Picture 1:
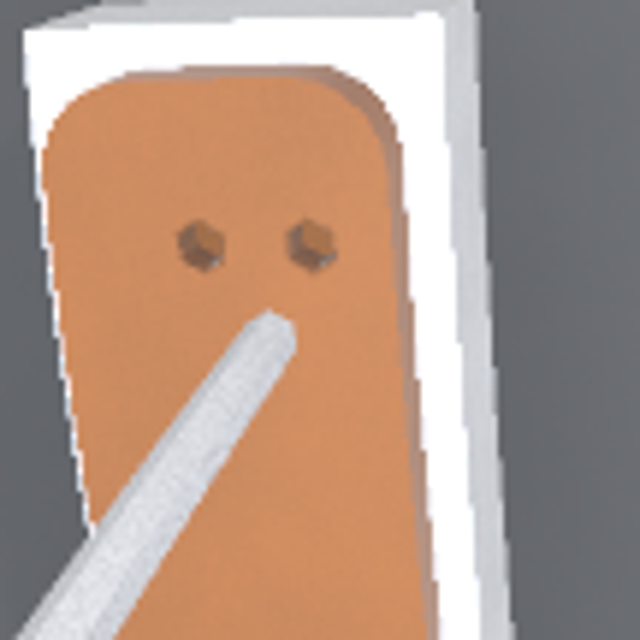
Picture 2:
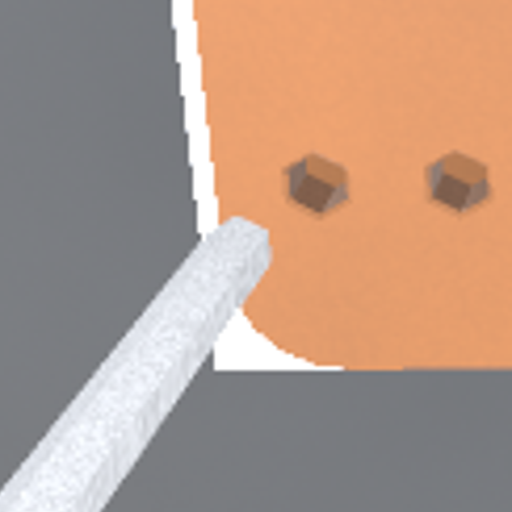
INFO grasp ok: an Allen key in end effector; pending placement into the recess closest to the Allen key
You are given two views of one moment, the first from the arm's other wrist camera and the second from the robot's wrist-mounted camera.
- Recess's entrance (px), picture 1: (309, 247)
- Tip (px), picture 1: (272, 335)
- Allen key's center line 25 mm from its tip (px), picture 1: (195, 446)
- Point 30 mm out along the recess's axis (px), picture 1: (227, 338)
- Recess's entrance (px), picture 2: (316, 185)
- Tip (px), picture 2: (241, 245)
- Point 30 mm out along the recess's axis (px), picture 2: (221, 342)
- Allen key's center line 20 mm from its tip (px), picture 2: (159, 356)
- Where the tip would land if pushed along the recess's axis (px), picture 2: (301, 152)
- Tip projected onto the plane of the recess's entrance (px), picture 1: (321, 275)
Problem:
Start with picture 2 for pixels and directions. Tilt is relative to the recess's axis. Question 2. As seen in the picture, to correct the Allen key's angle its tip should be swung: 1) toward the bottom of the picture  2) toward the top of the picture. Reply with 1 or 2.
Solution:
2
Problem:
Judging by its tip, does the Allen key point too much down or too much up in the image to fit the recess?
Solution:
down
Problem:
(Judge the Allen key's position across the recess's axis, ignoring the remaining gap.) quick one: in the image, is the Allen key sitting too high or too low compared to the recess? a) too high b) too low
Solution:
a
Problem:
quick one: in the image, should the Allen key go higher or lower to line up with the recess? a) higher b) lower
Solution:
b
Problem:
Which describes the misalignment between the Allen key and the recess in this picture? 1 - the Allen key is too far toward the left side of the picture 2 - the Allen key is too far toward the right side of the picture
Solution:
1
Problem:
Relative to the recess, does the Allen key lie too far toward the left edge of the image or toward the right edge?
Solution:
It lies too far toward the left edge.
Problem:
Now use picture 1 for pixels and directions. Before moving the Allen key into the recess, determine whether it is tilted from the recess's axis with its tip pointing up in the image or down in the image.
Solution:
Up
